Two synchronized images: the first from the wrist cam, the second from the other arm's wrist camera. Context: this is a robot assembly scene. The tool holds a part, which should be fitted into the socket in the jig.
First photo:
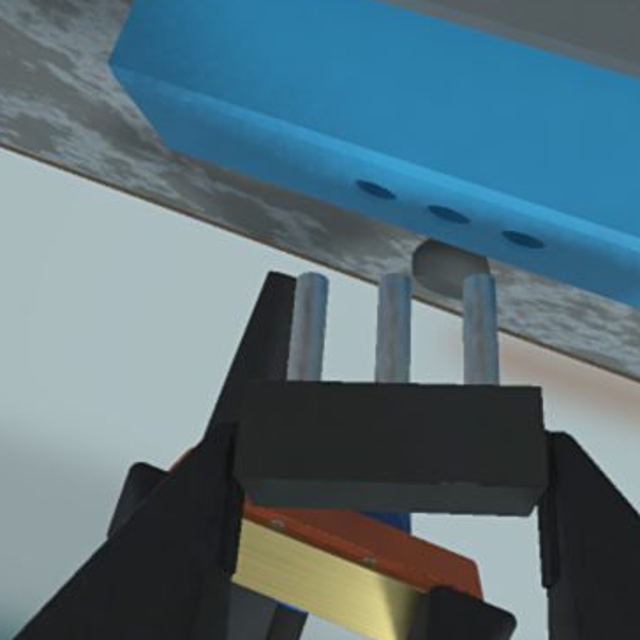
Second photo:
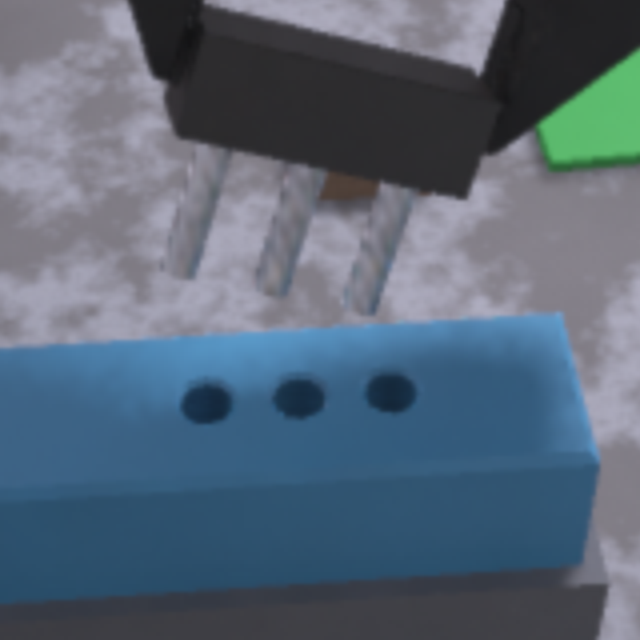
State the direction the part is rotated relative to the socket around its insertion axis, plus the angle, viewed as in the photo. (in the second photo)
counterclockwise, 2°
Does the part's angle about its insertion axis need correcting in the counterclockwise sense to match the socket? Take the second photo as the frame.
No.
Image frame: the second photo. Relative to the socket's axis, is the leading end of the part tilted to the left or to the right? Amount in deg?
Left, 17°
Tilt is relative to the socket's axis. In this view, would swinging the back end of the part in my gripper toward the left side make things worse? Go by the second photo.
No
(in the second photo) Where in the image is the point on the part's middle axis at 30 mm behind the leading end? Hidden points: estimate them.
[339, 68]
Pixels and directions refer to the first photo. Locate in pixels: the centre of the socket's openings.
[447, 217]
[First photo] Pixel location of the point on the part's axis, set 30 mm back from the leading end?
[389, 480]
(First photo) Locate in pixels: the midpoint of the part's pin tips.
[395, 282]
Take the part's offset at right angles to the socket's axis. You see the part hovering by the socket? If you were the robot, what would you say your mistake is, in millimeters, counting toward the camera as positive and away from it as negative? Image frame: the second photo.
-5.7 mm
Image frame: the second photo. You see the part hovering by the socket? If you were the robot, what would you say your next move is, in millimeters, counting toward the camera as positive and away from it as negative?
+5.7 mm
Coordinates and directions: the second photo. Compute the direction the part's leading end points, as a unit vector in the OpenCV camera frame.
[-0.27, 0.88, 0.40]
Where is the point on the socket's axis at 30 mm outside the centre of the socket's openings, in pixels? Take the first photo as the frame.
[377, 399]
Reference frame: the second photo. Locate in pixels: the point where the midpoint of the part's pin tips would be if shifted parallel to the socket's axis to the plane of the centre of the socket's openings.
[270, 362]
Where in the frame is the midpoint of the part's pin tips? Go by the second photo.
[269, 289]
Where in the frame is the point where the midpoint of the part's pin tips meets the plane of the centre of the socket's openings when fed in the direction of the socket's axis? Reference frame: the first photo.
[428, 197]
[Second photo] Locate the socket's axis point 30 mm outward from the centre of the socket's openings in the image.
[298, 224]
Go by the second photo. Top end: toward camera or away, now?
away
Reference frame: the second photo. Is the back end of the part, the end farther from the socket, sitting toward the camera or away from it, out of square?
Away from it
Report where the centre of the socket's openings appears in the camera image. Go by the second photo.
[299, 394]
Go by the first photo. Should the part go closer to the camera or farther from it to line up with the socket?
Farther
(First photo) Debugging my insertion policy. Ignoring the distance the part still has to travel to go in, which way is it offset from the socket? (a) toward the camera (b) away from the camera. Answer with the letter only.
a
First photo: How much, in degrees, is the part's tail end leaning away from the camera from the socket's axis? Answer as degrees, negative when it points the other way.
-22
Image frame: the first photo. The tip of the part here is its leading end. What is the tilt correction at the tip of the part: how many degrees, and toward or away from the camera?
22° toward the camera
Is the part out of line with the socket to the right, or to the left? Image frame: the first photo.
left
